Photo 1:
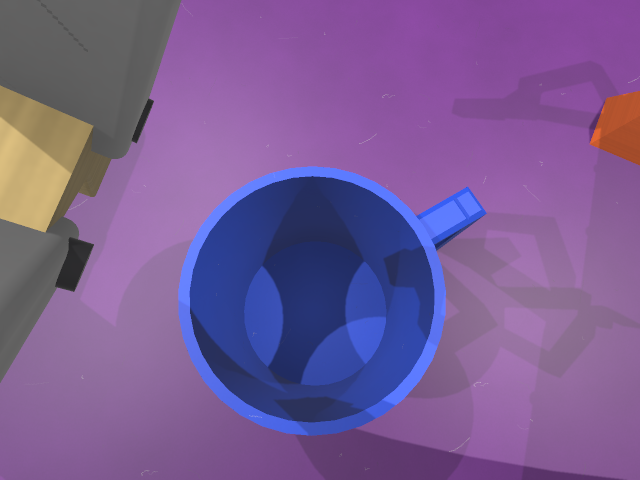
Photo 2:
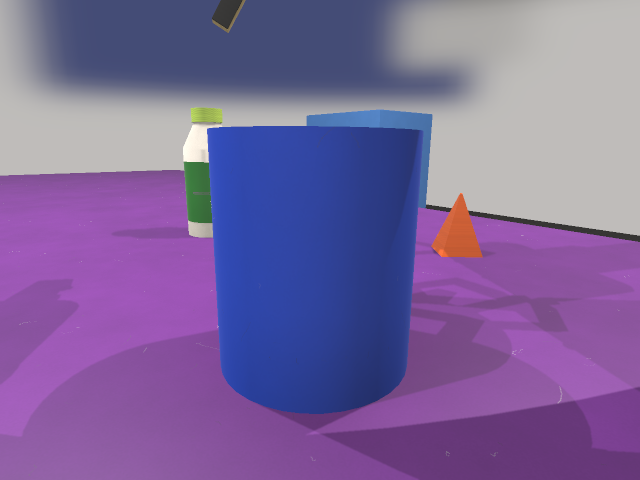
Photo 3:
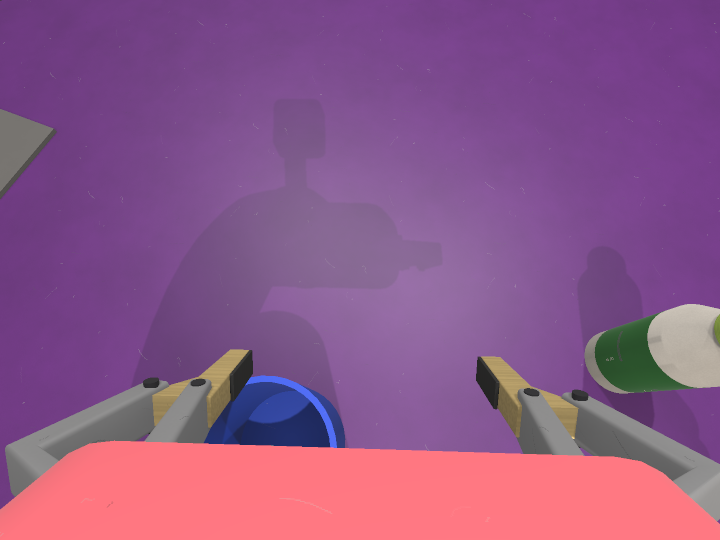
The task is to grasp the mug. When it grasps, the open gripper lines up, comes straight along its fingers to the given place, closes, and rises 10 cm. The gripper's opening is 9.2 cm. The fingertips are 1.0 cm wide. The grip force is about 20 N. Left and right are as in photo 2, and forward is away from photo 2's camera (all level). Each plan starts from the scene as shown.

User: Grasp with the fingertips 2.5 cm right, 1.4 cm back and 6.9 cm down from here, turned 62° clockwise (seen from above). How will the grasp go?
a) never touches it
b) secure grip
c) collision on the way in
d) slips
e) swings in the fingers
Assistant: d

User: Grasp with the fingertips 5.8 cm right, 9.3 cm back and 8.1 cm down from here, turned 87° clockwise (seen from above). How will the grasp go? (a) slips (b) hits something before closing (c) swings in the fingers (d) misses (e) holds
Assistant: d

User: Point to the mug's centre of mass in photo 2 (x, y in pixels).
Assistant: (322, 262)

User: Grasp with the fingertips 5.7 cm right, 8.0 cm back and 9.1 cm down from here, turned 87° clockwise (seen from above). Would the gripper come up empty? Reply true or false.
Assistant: true

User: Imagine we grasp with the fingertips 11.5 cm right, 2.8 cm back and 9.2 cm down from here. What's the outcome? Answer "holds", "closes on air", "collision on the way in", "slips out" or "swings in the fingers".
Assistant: closes on air

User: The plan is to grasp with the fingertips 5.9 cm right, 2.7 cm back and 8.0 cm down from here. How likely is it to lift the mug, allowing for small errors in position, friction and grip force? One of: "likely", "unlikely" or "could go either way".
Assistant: unlikely

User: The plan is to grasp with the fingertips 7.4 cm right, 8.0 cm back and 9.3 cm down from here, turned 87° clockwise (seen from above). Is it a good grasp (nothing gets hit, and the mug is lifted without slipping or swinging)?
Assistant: No

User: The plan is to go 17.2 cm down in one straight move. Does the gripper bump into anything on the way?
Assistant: Yes.

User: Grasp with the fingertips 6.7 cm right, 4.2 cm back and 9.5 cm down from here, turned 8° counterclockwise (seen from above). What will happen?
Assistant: It's held firmly, and lifts cleanly.

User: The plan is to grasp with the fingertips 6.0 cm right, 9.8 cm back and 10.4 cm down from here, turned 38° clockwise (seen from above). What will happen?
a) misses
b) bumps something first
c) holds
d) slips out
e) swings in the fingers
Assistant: b
